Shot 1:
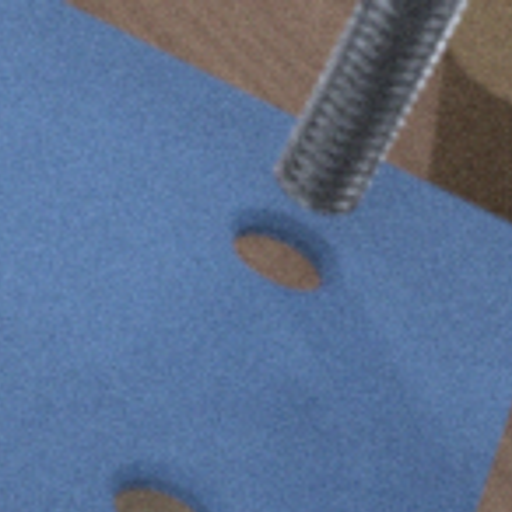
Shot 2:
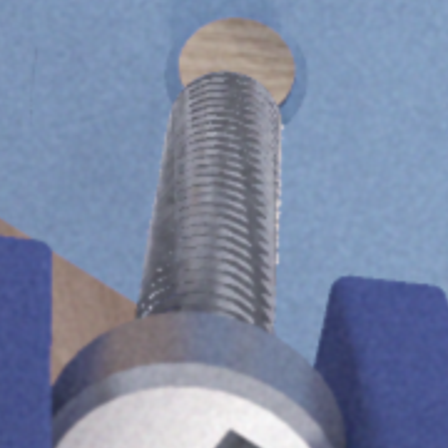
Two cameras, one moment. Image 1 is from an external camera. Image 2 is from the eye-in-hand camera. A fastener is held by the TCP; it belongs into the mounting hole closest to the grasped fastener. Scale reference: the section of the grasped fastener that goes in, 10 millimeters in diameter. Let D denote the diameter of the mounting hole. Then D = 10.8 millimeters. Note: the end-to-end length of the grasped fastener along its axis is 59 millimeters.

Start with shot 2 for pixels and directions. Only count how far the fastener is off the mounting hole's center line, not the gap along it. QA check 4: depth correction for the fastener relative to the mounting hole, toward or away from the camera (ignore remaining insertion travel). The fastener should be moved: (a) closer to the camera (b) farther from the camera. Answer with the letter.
a
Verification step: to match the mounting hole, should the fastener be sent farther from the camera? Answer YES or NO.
NO
